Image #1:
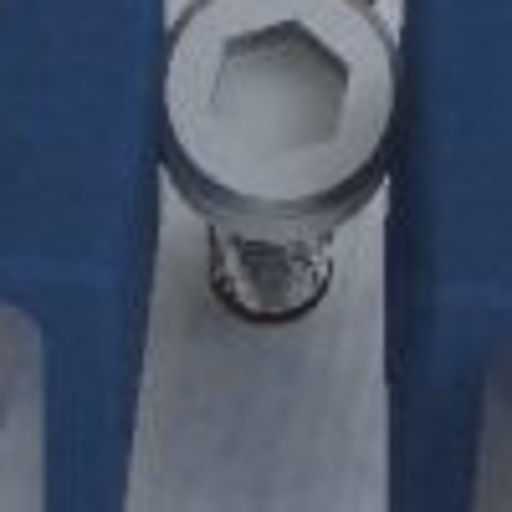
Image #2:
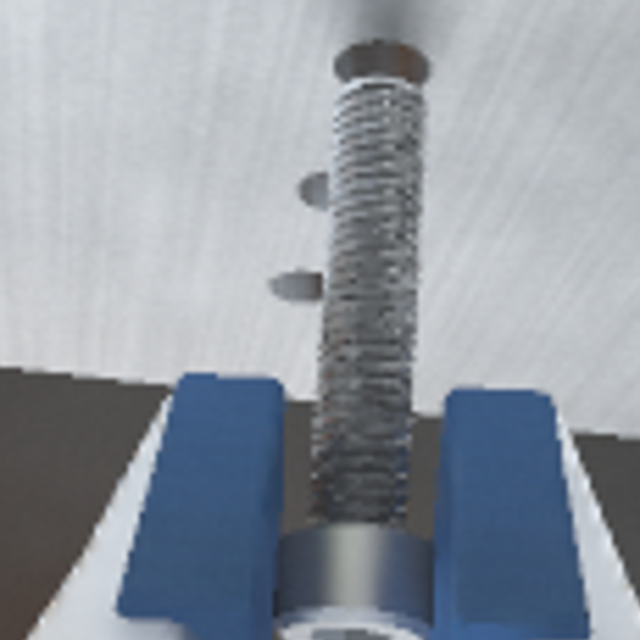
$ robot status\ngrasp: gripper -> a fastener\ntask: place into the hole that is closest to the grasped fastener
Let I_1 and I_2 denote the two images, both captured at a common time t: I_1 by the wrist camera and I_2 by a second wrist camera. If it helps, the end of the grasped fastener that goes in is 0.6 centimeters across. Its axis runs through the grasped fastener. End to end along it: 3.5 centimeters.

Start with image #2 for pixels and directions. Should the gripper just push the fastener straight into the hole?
Yes. It's lined up and straight, so push it straight in.
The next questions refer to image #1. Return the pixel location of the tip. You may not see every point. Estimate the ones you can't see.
(270,255)
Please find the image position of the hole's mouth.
(270,264)
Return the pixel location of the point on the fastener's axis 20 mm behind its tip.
(274,173)
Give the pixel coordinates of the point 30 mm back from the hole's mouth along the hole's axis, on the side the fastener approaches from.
(277,133)
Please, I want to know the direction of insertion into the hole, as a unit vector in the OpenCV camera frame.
[0.01, 0.19, 0.98]
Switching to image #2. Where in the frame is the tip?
(380,99)
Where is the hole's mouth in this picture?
(382,68)
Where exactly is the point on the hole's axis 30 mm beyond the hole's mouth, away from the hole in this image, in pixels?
(357,519)
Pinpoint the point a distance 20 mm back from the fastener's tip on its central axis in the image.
(364,395)
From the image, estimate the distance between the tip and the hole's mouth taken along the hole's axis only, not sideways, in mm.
2.2
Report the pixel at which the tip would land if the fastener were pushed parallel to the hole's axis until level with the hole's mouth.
(382,69)
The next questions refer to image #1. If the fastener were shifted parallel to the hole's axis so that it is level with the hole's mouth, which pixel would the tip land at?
(269,262)
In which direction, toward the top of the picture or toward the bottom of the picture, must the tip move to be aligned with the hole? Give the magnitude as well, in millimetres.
0.1 mm down
